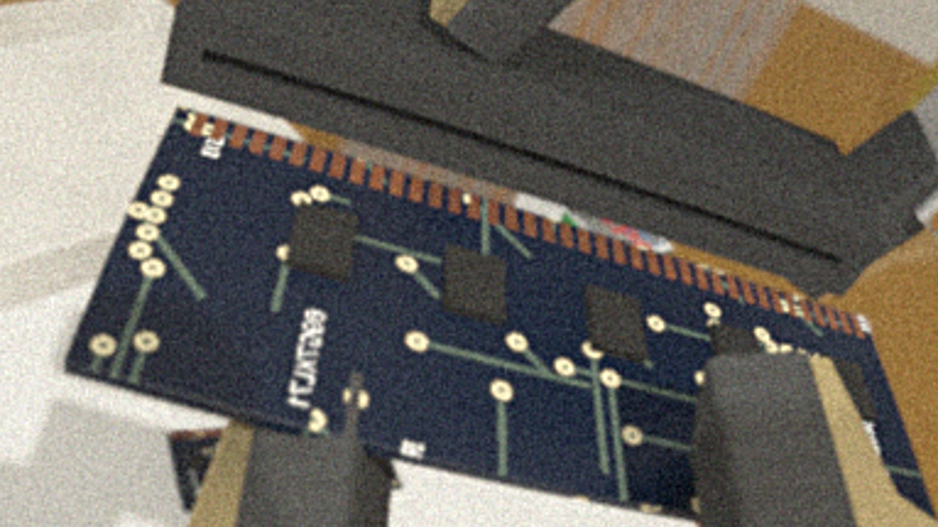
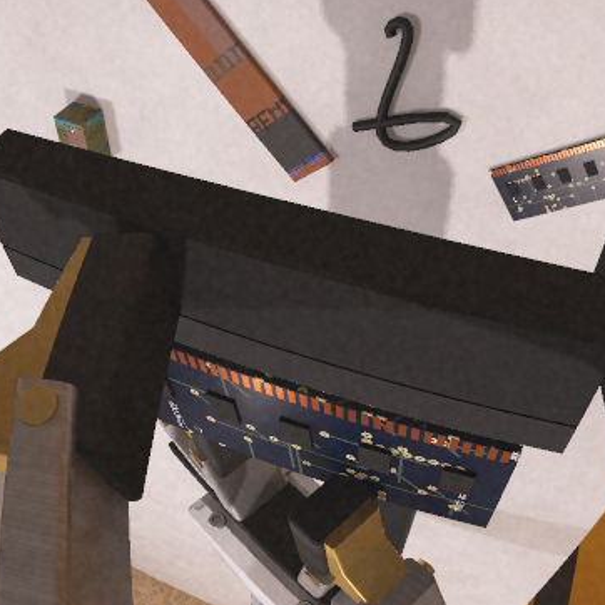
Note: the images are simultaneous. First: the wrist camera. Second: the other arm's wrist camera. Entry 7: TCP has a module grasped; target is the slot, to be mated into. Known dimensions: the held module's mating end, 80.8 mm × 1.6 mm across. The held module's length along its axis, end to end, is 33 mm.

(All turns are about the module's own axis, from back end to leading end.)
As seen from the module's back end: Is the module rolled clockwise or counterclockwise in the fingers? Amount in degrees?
25 degrees clockwise
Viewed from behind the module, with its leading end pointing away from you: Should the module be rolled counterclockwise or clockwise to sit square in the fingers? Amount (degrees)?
25 degrees counterclockwise
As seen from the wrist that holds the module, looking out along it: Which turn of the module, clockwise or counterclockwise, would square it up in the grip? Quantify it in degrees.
25 degrees counterclockwise
